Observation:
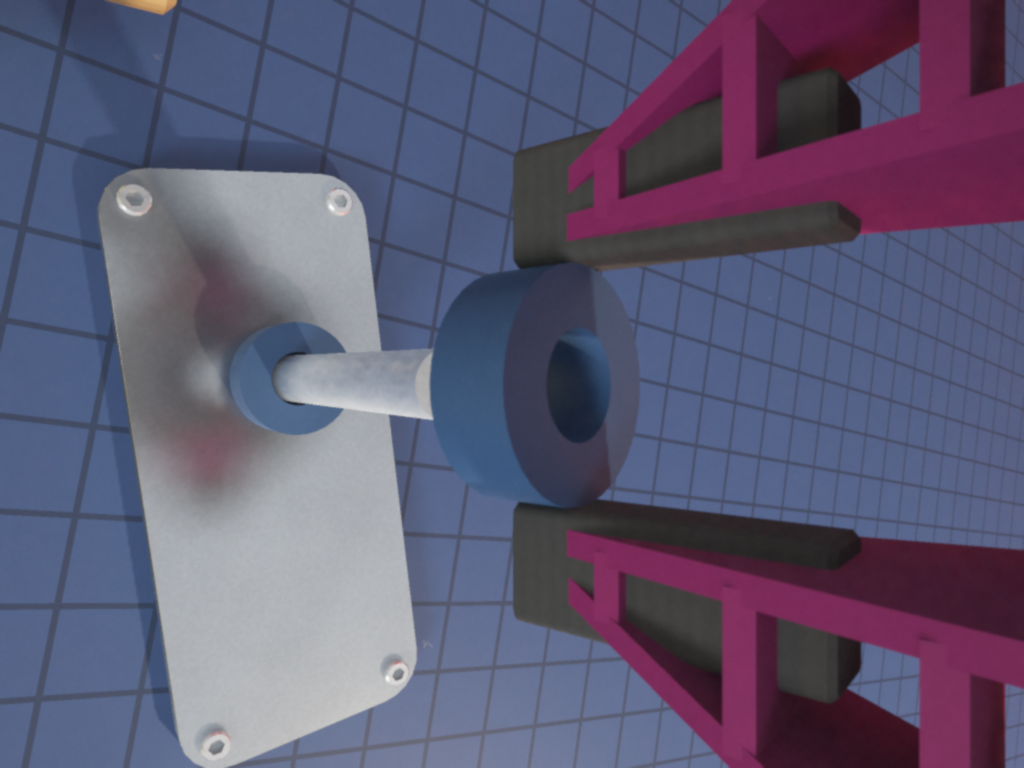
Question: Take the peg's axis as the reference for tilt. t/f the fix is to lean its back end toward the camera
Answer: true
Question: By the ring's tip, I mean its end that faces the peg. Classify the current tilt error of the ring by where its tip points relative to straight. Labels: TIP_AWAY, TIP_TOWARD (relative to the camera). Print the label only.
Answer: TIP_TOWARD
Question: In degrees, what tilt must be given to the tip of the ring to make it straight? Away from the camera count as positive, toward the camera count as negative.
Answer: +17°
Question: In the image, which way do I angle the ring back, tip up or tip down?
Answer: Tip up
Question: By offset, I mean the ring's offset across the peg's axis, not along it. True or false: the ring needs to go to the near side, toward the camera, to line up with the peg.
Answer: False
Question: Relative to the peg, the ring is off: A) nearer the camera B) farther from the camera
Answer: A
